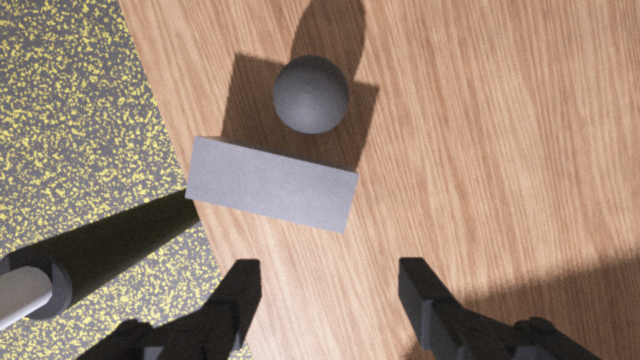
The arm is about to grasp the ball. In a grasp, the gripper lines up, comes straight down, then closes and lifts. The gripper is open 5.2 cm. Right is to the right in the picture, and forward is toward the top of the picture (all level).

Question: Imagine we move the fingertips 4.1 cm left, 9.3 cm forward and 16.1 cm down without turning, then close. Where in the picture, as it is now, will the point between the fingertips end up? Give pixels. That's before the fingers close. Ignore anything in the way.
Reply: (282, 92)

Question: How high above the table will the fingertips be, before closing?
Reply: 4.5 cm

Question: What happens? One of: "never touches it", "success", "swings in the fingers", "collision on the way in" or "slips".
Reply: collision on the way in
